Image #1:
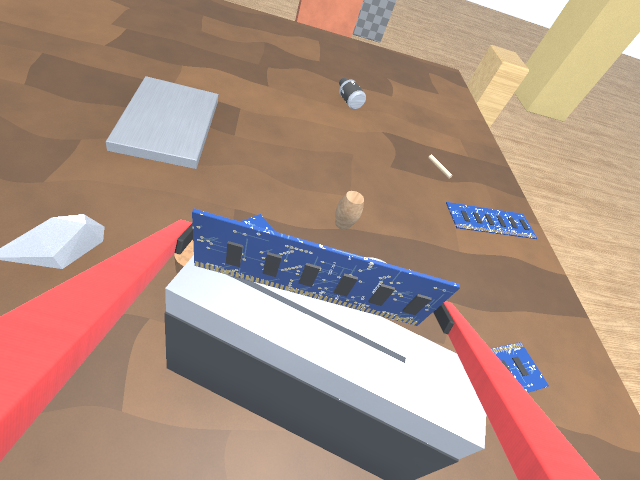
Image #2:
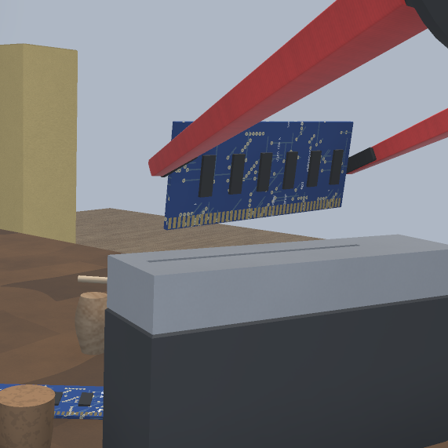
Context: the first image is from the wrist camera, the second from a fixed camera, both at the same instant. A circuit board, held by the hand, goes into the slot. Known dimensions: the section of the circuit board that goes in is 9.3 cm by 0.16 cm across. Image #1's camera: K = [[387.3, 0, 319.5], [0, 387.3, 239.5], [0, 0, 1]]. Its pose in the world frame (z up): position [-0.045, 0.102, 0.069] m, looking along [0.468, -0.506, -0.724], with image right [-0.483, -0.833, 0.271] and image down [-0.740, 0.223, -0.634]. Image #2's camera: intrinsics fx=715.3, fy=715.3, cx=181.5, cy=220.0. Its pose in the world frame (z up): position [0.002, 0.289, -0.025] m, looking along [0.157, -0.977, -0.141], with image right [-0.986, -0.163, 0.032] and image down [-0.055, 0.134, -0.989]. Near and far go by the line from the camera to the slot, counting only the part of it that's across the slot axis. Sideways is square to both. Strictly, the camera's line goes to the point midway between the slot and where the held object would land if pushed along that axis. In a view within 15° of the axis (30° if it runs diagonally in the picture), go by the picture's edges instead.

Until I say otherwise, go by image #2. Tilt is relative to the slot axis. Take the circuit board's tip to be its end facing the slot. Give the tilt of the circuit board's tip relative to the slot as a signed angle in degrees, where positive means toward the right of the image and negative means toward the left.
-4°
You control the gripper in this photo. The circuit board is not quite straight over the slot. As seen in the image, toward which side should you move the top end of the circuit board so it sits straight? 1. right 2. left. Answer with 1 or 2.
2
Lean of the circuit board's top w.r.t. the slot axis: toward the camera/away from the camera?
Toward
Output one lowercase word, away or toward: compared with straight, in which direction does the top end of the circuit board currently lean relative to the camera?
toward
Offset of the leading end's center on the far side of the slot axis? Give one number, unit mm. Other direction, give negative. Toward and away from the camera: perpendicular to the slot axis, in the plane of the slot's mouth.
-2.2
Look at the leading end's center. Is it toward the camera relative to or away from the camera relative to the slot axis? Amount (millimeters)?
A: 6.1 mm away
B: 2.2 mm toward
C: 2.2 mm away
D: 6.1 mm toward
B
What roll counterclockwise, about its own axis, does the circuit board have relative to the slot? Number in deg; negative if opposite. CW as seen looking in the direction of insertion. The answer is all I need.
13
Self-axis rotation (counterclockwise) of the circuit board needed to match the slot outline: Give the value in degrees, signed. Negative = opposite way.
-13
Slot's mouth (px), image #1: [306, 311]
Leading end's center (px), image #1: [309, 295]
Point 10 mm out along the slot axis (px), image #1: [312, 298]
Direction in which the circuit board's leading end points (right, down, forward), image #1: [-0.24, 0.56, 0.79]
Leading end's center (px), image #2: [262, 216]
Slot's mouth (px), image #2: [262, 252]
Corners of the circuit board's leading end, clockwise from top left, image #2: [169, 228], [334, 206], [337, 207], [172, 229]
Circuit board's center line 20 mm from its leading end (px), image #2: [269, 162]
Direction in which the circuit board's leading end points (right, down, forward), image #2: [-0.09, 0.97, 0.23]
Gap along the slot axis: 13.4 mm
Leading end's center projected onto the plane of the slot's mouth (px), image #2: [261, 253]
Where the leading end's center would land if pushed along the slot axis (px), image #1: [301, 311]
